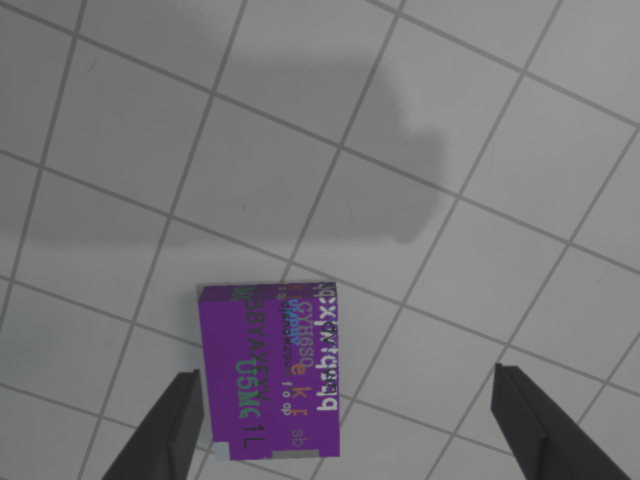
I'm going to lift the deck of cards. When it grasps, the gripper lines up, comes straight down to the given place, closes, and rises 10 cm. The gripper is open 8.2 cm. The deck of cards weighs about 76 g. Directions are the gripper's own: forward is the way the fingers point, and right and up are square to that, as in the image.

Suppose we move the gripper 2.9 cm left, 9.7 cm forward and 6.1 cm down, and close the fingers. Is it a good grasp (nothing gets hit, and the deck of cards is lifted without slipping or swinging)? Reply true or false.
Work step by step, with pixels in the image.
Open fingertips: [189, 380] and [357, 377]
Their height above the table: 0.9 cm
Way in: clear.
The fingers overlap it by 0.8 cm from their tips.
Width at the pads: 6.1 cm
Once gripped, the pads press on it head-on.
Weight: about 76 g
Center of mass: [274, 373], 0.3 cm horizontally from the middle of where it's gripped
The pads can hold that.
Answer: true
